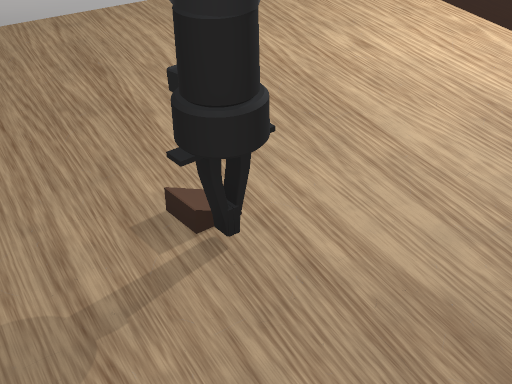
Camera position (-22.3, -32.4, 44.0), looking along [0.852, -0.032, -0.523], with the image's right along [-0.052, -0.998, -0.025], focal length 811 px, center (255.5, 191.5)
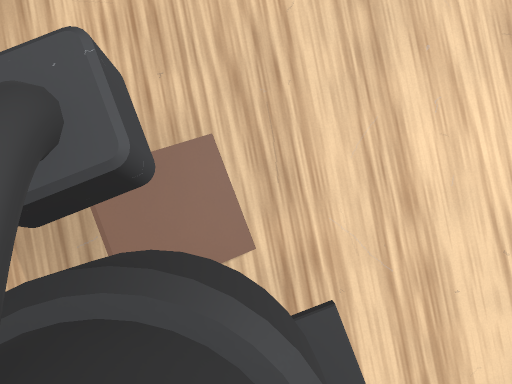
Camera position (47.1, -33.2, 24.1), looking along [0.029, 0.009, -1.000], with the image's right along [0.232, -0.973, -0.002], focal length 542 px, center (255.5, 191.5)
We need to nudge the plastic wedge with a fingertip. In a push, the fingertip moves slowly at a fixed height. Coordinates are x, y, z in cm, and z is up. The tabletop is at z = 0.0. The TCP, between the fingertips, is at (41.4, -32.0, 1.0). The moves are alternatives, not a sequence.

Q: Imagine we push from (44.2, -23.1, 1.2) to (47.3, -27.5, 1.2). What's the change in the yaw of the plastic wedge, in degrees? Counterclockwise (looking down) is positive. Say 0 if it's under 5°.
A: -32

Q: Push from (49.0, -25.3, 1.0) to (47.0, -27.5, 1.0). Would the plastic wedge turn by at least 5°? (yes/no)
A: no

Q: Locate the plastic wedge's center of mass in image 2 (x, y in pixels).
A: (157, 219)

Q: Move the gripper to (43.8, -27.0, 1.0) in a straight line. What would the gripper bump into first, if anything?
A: The plastic wedge

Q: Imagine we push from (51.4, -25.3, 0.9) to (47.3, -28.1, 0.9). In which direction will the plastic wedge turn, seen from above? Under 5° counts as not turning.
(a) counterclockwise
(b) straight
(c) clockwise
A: b

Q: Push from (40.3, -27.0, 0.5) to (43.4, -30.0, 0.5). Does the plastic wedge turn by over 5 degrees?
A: Yes

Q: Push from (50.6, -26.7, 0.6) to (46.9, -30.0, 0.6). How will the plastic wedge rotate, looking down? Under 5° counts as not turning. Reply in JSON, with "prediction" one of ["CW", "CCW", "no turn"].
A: {"prediction": "CW"}

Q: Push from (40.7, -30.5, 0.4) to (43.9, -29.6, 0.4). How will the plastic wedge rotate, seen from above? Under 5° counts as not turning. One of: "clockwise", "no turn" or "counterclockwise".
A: no turn

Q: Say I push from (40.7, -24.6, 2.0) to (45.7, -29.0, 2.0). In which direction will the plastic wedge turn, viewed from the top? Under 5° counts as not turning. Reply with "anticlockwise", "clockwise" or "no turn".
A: no turn
